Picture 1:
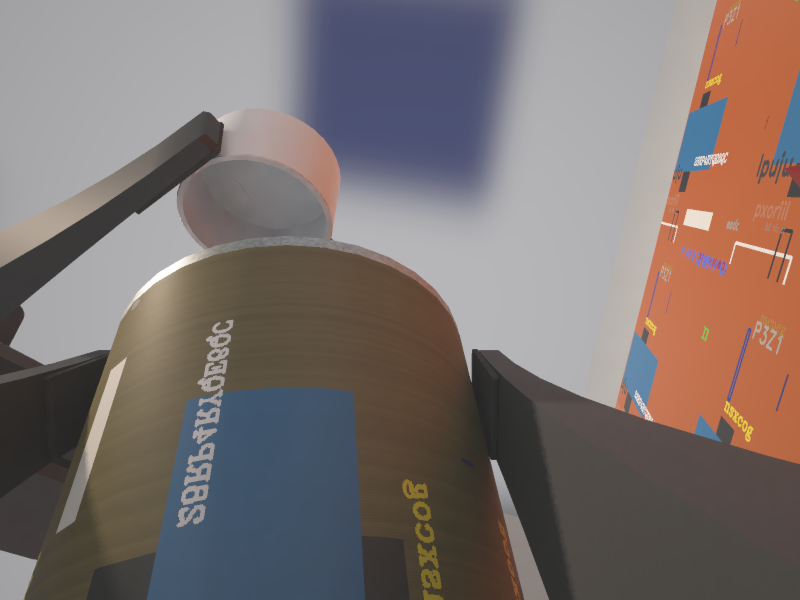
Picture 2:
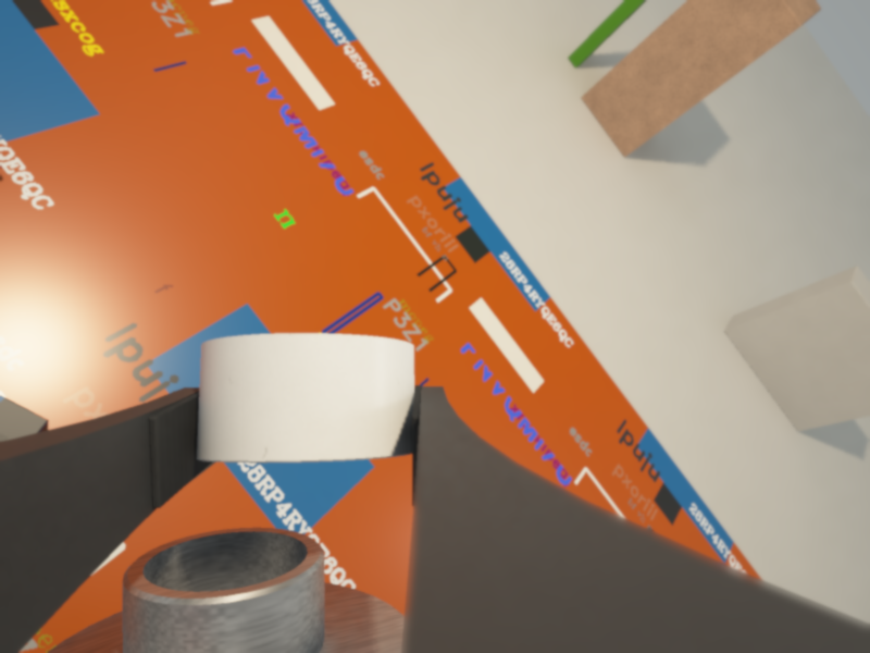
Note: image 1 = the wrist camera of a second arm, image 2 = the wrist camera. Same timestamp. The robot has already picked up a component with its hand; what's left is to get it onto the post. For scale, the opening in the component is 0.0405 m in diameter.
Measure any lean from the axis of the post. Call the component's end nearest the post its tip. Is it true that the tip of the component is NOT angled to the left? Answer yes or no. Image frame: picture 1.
no
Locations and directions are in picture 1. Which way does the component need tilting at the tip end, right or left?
Right
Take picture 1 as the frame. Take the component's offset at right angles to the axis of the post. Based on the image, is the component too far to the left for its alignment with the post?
Yes
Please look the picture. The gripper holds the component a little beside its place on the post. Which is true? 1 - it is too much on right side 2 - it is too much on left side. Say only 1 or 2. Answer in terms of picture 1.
2
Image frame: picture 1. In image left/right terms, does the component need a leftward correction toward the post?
No
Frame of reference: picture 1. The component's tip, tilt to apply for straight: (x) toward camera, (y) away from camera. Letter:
x
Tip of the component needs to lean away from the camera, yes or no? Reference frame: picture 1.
No
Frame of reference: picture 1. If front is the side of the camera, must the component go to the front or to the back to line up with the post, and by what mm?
To the back, 11.1 mm.
